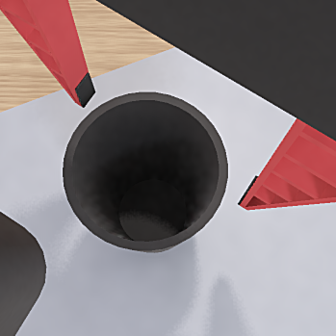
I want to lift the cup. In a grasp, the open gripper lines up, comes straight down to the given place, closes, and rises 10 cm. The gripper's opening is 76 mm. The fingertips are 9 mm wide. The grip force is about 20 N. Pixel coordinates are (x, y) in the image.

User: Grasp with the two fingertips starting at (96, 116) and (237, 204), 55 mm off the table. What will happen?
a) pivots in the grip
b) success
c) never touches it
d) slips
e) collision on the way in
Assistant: b
